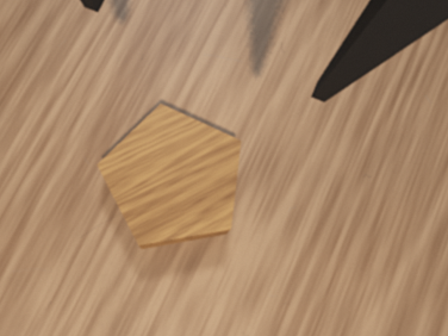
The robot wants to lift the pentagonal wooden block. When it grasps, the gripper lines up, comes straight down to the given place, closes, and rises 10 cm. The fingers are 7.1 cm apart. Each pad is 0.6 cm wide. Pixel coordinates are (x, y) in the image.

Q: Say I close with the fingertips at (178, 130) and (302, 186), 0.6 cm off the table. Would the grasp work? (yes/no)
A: no
